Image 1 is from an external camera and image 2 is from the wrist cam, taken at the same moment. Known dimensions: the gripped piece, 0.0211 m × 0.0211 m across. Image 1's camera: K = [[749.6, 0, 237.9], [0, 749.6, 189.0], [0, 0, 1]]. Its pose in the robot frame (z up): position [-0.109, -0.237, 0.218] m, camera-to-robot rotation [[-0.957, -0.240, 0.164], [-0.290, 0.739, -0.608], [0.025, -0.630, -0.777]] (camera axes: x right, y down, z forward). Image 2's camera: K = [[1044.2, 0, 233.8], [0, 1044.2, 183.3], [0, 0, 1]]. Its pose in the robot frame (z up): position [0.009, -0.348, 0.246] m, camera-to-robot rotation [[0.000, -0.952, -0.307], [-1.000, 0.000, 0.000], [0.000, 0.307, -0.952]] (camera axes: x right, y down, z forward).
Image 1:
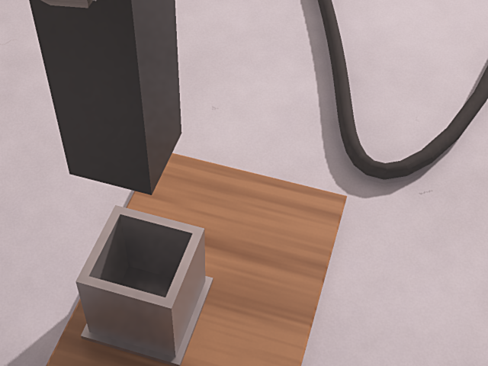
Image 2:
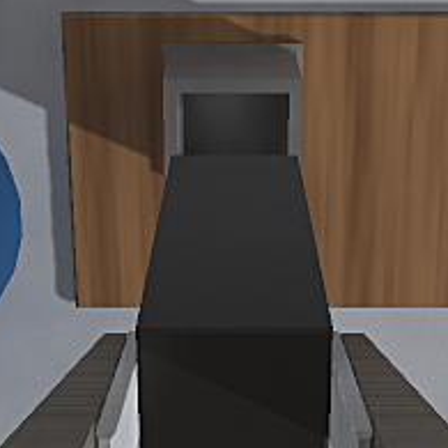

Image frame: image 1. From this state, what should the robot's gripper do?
It's lined up and straight, so slide it straight in.
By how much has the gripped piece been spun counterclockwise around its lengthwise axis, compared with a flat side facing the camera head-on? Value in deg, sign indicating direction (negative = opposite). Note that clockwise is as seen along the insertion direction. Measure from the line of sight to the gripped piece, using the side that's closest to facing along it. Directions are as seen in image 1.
-28
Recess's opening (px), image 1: (141, 254)
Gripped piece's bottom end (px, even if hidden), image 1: (127, 154)
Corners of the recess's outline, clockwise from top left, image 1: (120, 214), (192, 233), (165, 297), (88, 276)
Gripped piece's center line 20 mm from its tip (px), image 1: (119, 95)
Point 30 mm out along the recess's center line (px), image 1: (133, 189)
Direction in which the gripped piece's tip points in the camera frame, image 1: [-0.02, 0.63, 0.78]
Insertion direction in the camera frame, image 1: [-0.02, 0.63, 0.78]
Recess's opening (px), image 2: (232, 147)
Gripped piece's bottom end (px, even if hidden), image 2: (234, 213)
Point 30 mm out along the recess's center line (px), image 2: (232, 192)
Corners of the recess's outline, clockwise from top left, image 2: (176, 92), (289, 92), (287, 199), (178, 199)
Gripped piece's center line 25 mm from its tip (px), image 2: (234, 270)
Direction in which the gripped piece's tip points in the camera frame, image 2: [0.00, -0.31, 0.95]
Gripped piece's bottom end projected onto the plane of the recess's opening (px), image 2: (234, 144)
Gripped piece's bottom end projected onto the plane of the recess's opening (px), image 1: (140, 252)
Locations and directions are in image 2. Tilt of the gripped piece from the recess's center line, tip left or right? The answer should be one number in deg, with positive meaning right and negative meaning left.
0
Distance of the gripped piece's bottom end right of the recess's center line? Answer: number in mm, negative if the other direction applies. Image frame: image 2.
0
